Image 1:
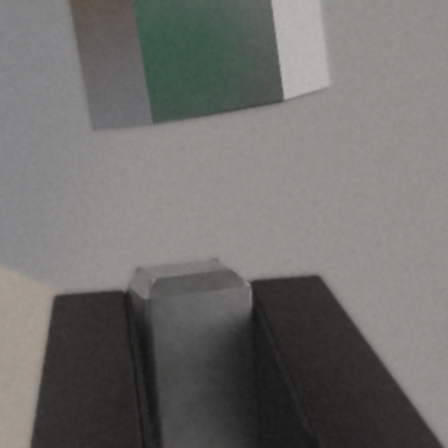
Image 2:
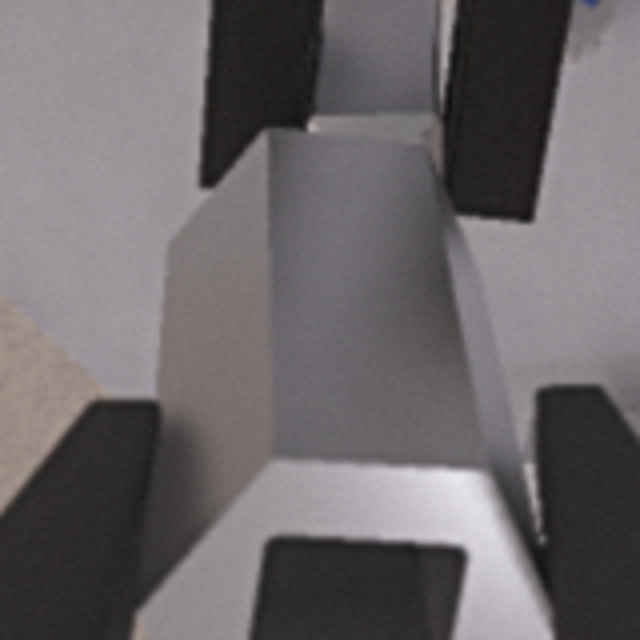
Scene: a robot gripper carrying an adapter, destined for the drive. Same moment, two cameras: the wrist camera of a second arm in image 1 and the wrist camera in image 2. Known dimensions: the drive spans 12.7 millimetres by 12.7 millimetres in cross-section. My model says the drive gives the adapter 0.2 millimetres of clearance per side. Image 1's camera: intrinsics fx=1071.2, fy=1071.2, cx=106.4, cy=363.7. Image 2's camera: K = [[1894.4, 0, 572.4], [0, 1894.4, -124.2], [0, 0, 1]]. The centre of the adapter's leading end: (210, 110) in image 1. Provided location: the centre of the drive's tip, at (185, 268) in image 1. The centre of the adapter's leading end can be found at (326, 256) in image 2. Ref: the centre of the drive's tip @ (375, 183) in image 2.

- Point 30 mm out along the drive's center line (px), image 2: (369, 354)
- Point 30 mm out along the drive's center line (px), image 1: (163, 3)

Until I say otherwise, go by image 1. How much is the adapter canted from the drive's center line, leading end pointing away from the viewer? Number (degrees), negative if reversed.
1
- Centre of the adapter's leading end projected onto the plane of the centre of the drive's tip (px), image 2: (333, 162)

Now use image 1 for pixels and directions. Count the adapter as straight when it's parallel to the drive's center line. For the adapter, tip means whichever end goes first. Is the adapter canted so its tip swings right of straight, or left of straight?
Right

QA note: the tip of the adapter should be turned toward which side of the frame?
Left
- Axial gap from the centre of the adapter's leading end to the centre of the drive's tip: 17.9 mm

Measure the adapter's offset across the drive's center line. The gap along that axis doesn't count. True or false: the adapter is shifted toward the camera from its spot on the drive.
True
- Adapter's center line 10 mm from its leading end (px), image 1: (196, 19)

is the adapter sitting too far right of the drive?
yes

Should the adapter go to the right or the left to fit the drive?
It should go to the left.

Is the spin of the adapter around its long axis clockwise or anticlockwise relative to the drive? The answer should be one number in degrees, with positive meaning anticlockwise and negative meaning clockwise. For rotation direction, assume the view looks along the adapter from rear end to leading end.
-10
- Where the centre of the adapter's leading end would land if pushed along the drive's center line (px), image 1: (222, 266)

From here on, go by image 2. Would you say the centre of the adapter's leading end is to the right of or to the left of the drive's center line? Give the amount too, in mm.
Left, 4.1 mm

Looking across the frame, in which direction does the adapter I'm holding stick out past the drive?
To the left.
